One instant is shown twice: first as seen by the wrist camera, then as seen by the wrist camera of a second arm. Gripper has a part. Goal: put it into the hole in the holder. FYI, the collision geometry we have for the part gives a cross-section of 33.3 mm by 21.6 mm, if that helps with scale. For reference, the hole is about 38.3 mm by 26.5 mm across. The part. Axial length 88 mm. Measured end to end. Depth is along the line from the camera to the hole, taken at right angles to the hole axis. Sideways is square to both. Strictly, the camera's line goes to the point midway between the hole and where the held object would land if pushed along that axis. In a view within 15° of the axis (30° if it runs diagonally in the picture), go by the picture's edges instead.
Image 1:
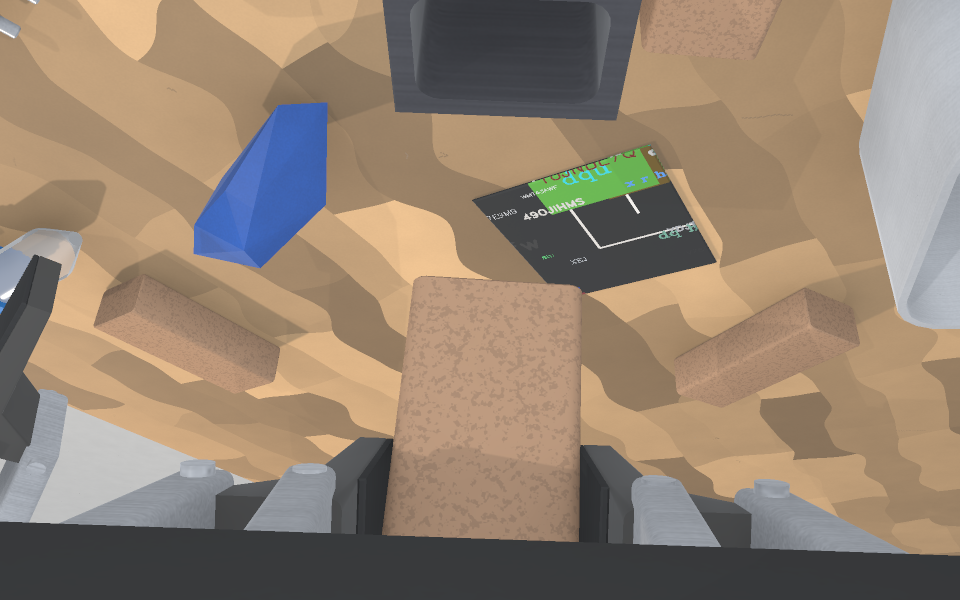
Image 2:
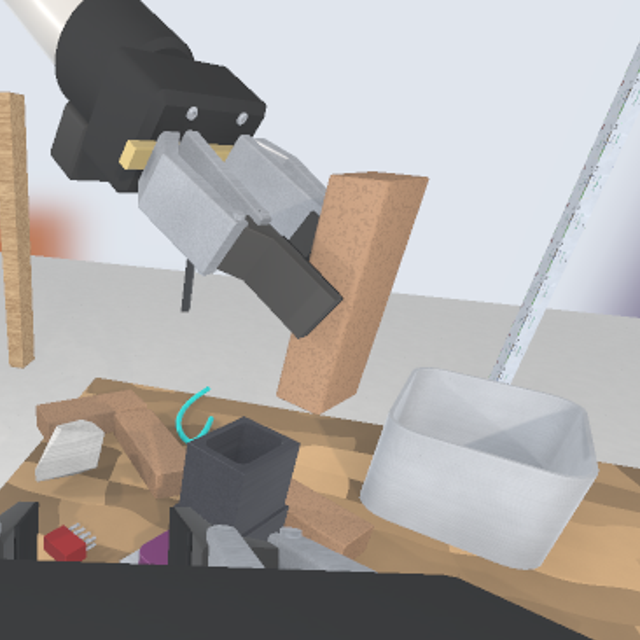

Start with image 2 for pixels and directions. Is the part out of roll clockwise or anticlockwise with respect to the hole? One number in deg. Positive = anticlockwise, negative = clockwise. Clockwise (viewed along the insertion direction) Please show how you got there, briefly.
Across its tip, its midline runs from [295, 386] to [337, 404]
Matched to the hole, that would run from [295, 386] to [337, 404]
So it's rolled about 0°
So: 0

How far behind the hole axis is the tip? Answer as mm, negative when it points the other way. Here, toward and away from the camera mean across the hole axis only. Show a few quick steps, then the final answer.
Image 2: tip at [316, 394], hole at [244, 442]
Image 1: tip at [496, 305], hole at [508, 53]
Let g be the gap along the axis, d the offset away from image 2's camera, and s the offset to the right in image 2
s ≈ 26.8 mm
In image 2 it looks 26.8 mm out along the axis: 0.87 g + 0.5 d - 0.03 s = 26.8
In image 1 it looks -0.4 mm across the axis (right is positive): 0.89 d + 0.46 s = -0.4
Solving: g = 39.9 mm, d = -14.3 mm
So: -14.3

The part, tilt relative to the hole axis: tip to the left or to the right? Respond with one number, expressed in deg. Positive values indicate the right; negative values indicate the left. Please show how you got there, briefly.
Tip at [316, 394]
50 mm back along its center line: [349, 282]
If it were straight, that would be at [346, 281]
The difference has a component of 2.5 px to the right
At about 2.77 px/mm, that's 2.5 / 2.77 = 0.9 mm
Its back end leans asin(0.9 / 50) = 1° that way, so its tip points to the left
So: -1

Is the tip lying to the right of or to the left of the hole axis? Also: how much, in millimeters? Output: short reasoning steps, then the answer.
Tip at [316, 394], hole at [244, 442]
Gap along the axis ≈ 40.2 mm
Pushed straight in, it lands at [296, 469]
Its miss has a component of 56.4 px to the right
Scale that way ≈ 2.1 px/mm
Offset = 56.4 / 2.1 = 26.9 mm
So: 26.9 mm right

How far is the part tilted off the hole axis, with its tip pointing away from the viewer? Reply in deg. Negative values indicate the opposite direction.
+2

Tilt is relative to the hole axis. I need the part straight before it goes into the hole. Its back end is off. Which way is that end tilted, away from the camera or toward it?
Toward the camera.

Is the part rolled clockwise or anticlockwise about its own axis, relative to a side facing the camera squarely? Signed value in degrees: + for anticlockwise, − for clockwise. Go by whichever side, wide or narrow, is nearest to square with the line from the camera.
-24
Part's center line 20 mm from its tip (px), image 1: [490, 395]
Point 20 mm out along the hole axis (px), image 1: [505, 129]
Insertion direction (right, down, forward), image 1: [0.05, -0.86, 0.51]
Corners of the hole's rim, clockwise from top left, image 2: [200, 443], [245, 421], [287, 441], [242, 466]
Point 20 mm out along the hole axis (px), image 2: [251, 408]
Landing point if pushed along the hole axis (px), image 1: [502, 154]

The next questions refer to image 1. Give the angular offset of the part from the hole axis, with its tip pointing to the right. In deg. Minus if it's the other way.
+1

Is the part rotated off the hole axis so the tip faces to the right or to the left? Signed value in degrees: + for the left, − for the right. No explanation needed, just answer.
-1
